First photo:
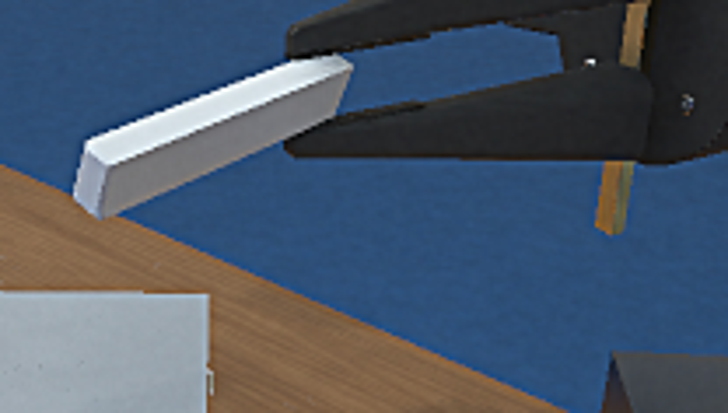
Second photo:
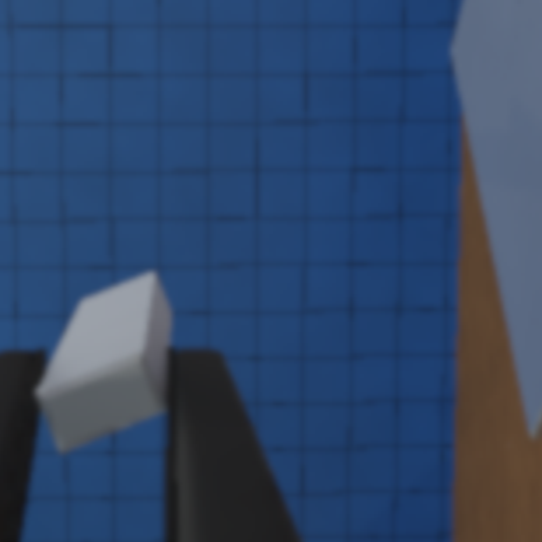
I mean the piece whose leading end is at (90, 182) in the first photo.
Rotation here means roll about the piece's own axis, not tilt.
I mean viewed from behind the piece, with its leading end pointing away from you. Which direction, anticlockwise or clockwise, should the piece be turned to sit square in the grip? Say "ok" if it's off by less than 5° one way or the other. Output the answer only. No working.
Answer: Clockwise

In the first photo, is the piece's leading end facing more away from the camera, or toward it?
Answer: Toward
